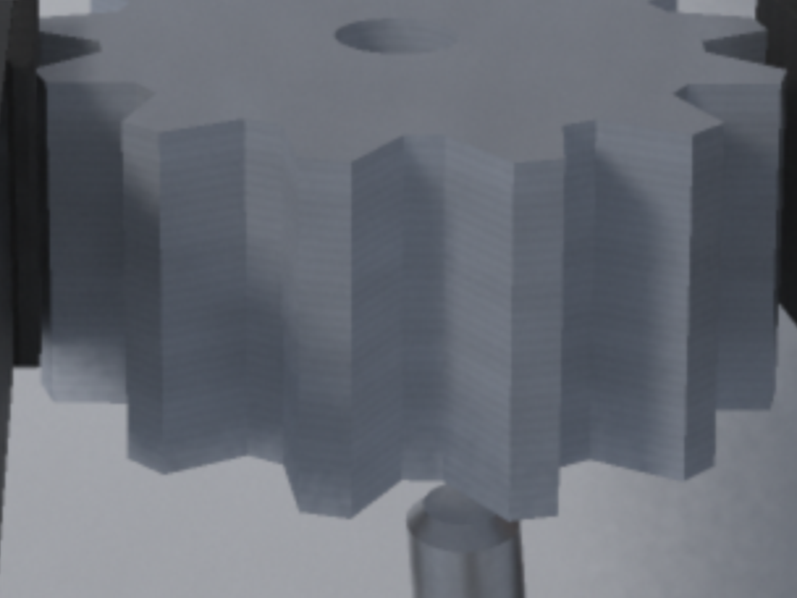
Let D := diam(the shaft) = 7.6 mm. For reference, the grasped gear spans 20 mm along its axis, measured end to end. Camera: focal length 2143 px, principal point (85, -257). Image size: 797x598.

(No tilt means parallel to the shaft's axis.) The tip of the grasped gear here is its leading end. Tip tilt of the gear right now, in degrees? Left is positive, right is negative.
+4°
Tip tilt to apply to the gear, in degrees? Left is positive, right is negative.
-4°
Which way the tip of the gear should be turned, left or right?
It should be turned to the right.
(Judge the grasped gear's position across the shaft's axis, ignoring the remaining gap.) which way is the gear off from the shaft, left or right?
left
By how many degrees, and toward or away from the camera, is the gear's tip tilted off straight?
3 degrees, toward the camera.
